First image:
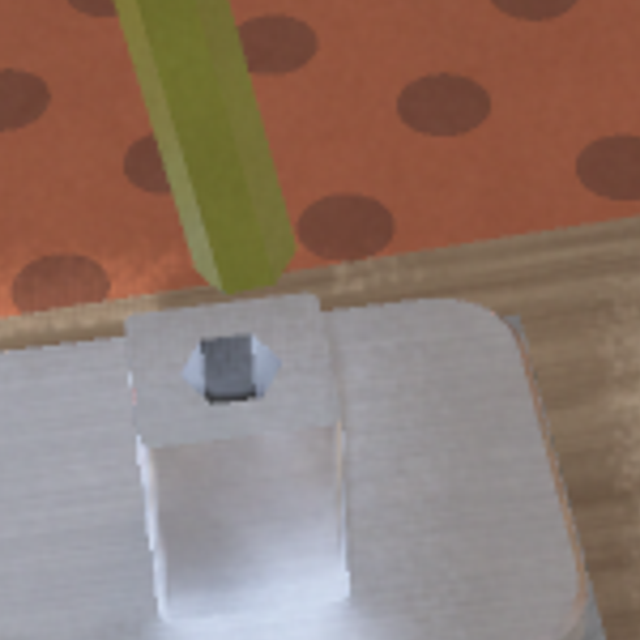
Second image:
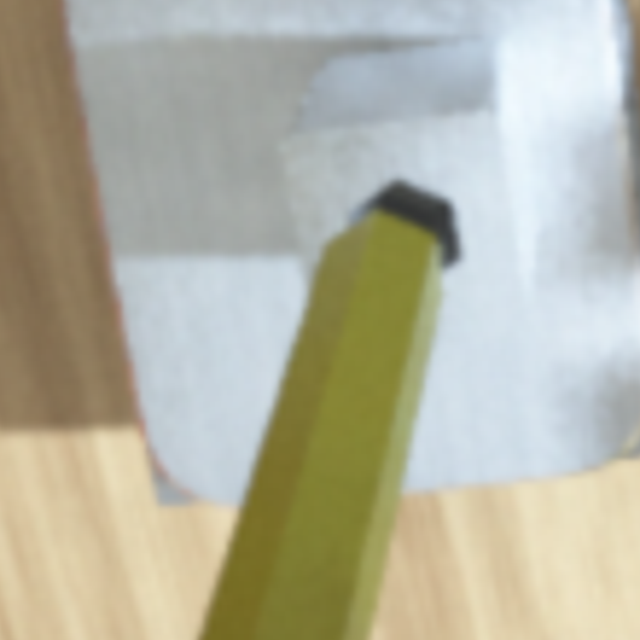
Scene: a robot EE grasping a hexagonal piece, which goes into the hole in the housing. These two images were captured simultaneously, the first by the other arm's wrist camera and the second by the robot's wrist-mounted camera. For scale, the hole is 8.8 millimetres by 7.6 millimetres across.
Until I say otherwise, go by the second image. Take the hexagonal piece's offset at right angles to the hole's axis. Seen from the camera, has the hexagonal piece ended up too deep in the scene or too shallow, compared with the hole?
Too shallow
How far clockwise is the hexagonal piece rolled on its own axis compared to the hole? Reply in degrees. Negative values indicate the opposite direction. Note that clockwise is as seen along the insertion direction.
3
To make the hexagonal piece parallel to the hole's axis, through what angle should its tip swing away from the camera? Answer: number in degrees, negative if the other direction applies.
10
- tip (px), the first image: [246, 259]
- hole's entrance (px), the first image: [231, 368]
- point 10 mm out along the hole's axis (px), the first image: [224, 285]
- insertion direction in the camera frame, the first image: [0.06, 0.74, 0.67]
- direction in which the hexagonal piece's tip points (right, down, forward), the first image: [0.22, 0.75, 0.62]
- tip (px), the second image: [384, 267]
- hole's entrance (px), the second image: [405, 236]
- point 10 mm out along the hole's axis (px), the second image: [393, 282]
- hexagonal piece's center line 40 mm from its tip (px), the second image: [287, 634]
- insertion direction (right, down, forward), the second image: [0.03, -0.16, 0.99]
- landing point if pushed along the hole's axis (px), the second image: [400, 210]
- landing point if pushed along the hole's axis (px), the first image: [254, 365]
